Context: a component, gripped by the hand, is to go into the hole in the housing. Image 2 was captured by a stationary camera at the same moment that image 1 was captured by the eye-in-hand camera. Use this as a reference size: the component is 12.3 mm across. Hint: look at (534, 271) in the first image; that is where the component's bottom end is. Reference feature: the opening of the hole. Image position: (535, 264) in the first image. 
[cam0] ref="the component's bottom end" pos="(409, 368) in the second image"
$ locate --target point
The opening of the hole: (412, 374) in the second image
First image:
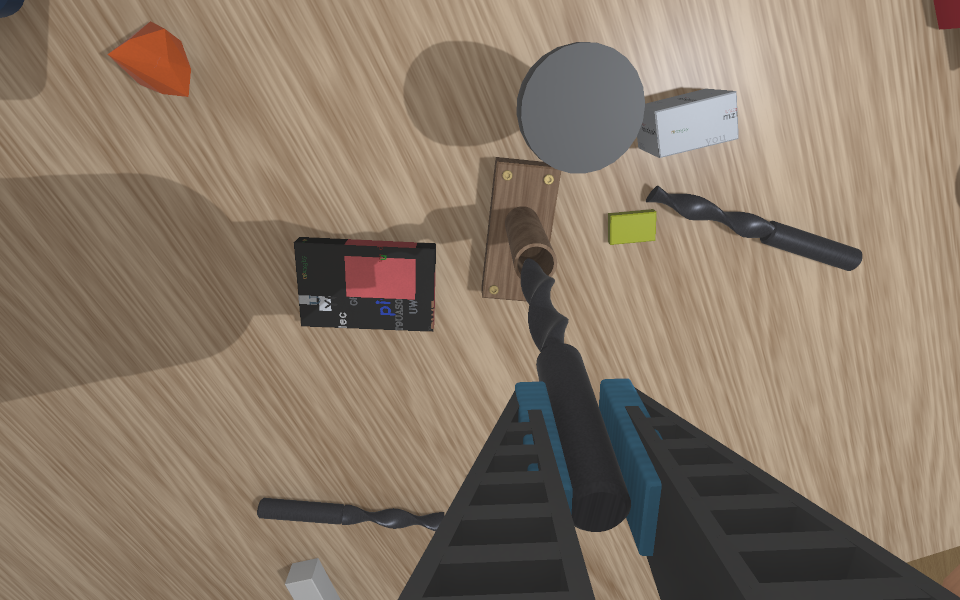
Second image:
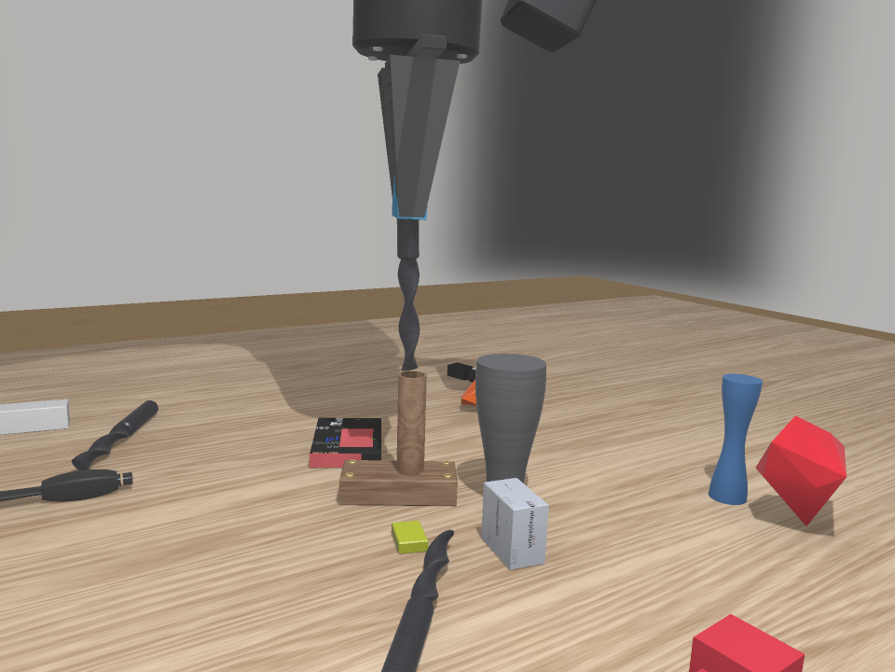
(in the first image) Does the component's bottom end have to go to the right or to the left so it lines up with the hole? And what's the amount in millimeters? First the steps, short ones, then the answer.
Leading end at (534, 271), hole at (535, 264)
Gap along the axis ≈ 3.3 mm
Pushed straight in, it lands at (533, 268)
Its miss has a component of 3.1 px to the left
Scale that way ≈ 2.64 px/mm
Offset = 3.1 / 2.64 = 1.2 mm
Final answer: right, 1.2 mm
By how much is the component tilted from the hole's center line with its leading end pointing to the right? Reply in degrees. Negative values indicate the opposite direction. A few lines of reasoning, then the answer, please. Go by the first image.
Leading end at (534, 271)
50 mm back along its center line: (551, 335)
If it were straight, that would be at (553, 330)
The difference has a component of 3.2 px to the left
At about 3.45 px/mm, that's 3.2 / 3.45 = 0.9 mm
Its back end leans asin(0.9 / 50) = 1° that way, so its leading end points to the right
Final answer: 1
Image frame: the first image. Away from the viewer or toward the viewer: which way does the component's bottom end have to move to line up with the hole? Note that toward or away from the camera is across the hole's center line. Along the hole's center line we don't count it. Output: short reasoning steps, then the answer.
The first image: leading end at (534, 271), hole at (535, 264)
The second image: leading end at (409, 368), hole at (412, 374)
Let g be the gap along the axis, d the offset away from the first image's camera, and s the offset to the right in the first image
s ≈ -1.2 mm
In the first image it looks 2.6 mm out along the axis: 0.35 g + 0.94 d + 0.01 s = 2.6
In the second image it looks 3.3 mm out along the axis: 0.96 g - 0.11 d - 0.24 s = 3.3
Solving: g = 3.3 mm, d = 1.5 mm
Final answer: toward
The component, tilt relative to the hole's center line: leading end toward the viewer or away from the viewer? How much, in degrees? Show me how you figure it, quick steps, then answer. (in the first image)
If it were straight, the component would be seen about 21° from end-on
It's seen about 23° from end-on
Its back end leans 23 - 21 = 2° away from the viewer, so its leading end points toward the viewer
Final answer: toward, 2 degrees
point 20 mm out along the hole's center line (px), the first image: (542, 283)
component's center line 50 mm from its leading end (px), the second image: (408, 283)
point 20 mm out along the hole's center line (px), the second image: (413, 341)
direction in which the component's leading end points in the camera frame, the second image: [0.00, 0.98, 0.21]
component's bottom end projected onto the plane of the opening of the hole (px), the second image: (409, 374)
